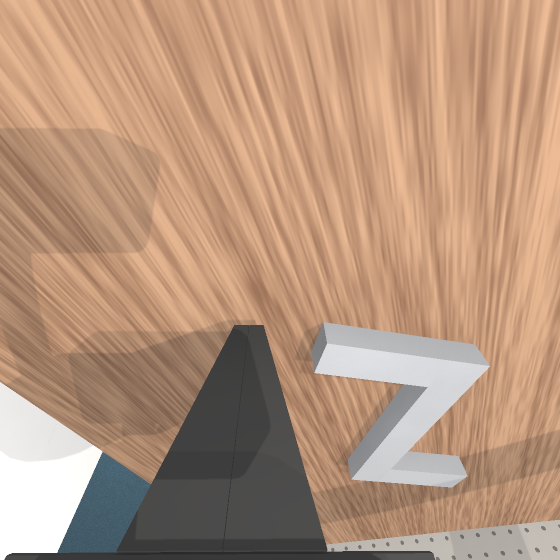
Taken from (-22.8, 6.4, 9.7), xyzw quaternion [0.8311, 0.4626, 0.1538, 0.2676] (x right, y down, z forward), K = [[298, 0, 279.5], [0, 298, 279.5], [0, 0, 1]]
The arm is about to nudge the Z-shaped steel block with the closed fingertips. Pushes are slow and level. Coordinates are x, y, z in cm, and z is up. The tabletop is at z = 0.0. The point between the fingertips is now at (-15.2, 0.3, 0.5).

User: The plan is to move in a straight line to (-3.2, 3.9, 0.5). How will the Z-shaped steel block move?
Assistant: It slides along with almost no turn.

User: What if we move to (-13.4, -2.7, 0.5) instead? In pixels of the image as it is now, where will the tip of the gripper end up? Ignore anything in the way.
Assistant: (221, 378)
